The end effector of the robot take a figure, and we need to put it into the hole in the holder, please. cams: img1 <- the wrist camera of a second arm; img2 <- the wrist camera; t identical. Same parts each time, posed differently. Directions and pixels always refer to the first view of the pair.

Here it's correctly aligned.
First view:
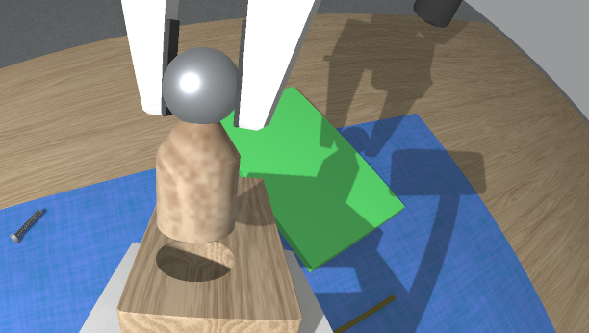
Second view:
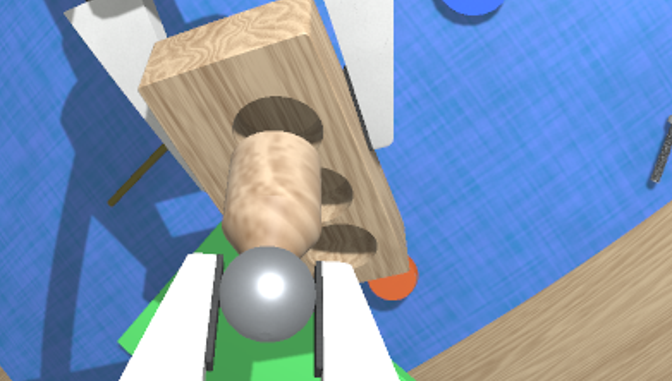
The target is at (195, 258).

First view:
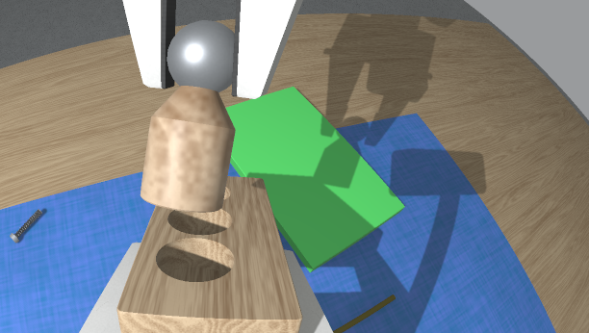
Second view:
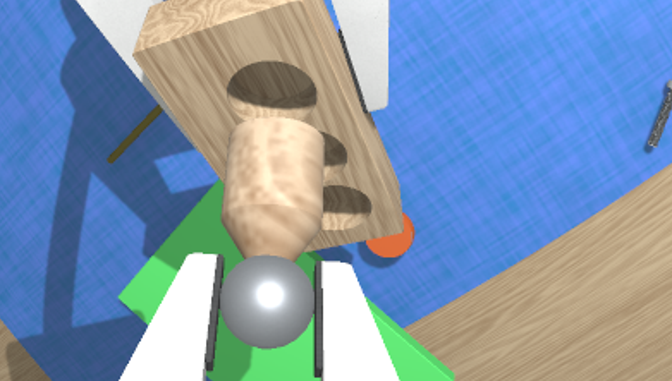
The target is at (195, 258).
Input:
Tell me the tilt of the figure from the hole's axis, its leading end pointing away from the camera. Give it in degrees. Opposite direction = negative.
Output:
-13

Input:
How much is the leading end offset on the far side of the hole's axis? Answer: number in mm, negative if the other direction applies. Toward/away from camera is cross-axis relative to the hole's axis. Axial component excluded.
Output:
-3.5

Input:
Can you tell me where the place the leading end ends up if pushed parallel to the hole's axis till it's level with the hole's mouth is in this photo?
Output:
(181, 263)

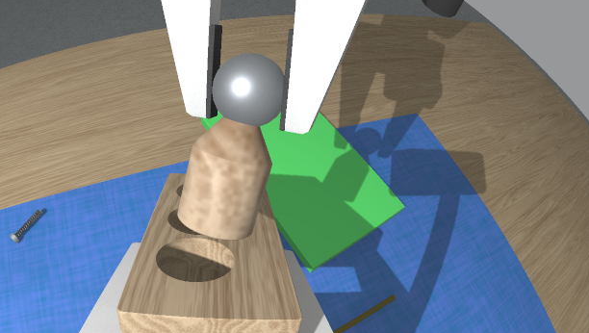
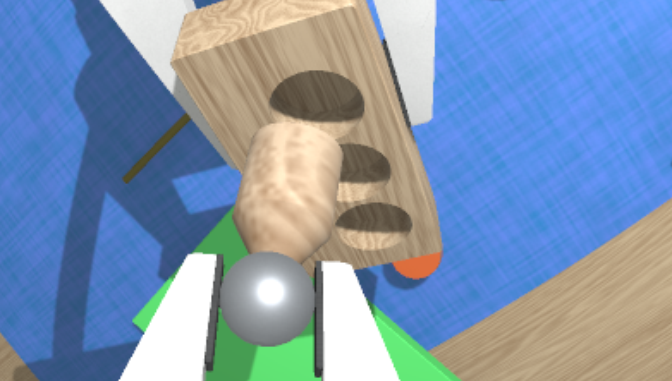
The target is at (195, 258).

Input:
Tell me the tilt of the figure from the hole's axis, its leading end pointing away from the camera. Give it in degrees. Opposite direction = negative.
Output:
-5

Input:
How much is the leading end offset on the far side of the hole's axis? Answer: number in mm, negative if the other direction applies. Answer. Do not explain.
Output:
1.1

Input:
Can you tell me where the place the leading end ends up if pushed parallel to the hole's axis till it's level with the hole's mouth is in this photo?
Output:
(213, 256)

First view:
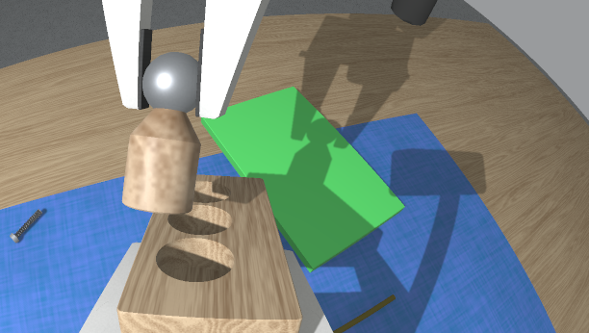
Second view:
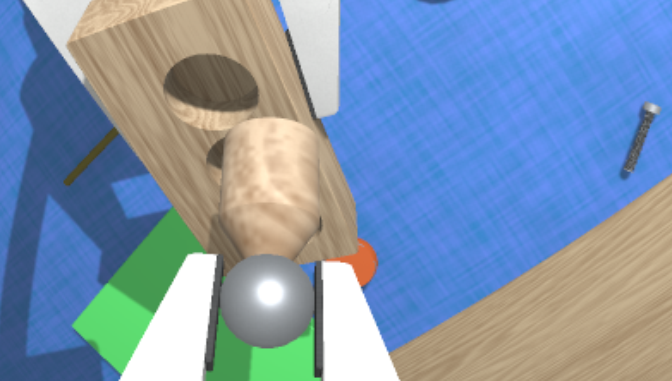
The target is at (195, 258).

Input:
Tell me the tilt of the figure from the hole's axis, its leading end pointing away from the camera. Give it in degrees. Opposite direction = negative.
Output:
-16

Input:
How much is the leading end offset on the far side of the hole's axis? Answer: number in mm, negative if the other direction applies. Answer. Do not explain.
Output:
12.9

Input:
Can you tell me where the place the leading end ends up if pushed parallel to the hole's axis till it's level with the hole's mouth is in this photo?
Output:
(157, 238)
